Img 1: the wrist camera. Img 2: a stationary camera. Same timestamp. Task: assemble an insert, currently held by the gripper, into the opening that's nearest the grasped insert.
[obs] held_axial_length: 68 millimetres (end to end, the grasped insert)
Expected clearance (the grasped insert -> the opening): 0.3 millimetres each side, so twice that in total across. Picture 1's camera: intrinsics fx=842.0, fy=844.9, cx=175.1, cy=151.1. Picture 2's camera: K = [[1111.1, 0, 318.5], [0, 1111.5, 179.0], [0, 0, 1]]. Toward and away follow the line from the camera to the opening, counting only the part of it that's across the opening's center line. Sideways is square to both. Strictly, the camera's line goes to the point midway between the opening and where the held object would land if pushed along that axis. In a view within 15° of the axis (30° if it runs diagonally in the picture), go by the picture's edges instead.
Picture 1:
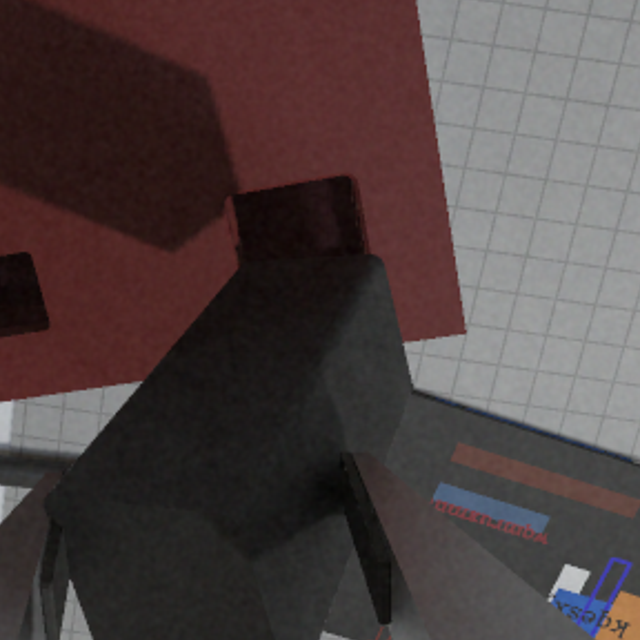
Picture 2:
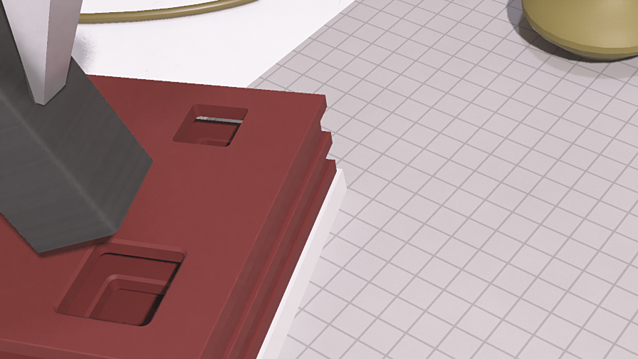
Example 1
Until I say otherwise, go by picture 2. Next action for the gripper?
Swing the insert's rear end 18 degrees to the right and 12 degrees nearer to the camera, pivoting on its leading end. Roll it 3 degrees clockwise, as seen from its rear end. Move the insert 4.9 mm further from the camera. Then push it straight in.
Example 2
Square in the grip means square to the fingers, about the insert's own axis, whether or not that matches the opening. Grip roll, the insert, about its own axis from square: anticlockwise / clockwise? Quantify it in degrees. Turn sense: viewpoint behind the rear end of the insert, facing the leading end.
13 degrees anticlockwise
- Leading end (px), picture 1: (324, 326)
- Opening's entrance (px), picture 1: (298, 247)
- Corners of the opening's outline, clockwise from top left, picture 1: (222, 198), (352, 174), (373, 296), (247, 316)
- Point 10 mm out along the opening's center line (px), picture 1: (300, 263)
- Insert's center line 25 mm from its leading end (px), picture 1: (280, 401)
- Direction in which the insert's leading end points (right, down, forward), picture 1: [0.45, -0.34, 0.83]
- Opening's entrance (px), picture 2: (121, 279)
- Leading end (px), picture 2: (95, 205)
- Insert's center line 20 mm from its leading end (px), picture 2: (51, 153)
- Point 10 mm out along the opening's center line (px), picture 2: (112, 256)
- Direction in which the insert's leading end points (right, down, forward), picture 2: [0.48, 0.71, 0.52]
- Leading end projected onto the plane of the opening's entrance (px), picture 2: (125, 290)
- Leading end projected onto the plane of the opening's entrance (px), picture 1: (314, 260)
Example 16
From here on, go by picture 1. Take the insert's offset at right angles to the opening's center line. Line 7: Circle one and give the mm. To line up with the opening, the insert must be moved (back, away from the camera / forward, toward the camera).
Forward, toward the camera, 3.7 mm
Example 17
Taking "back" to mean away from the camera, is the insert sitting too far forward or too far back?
too far back
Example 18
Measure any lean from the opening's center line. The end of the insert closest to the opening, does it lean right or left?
It leans right.
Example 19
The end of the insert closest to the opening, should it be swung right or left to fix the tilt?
It should be swung left.
